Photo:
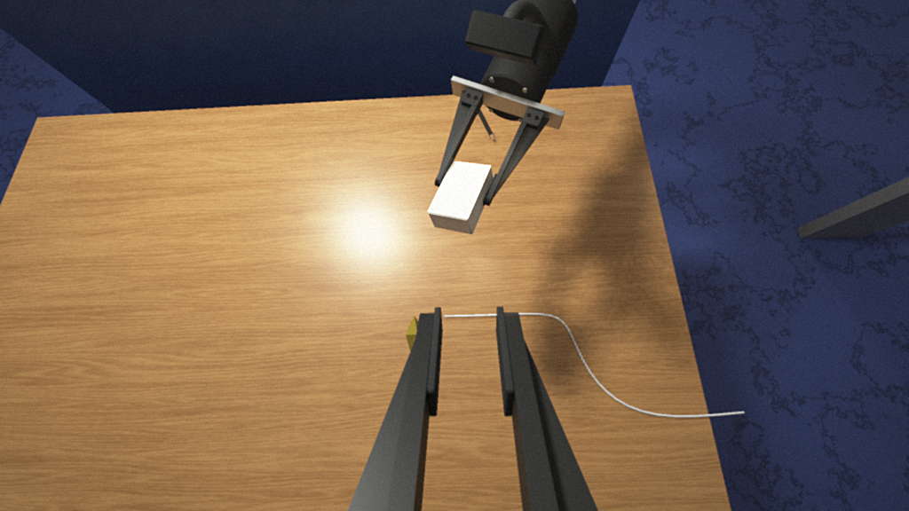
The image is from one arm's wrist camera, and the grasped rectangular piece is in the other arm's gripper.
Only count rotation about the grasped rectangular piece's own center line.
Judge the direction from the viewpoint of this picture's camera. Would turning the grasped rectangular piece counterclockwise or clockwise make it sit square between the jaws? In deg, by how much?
Clockwise, 14°
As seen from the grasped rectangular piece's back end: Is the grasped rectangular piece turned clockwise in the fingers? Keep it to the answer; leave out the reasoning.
Yes
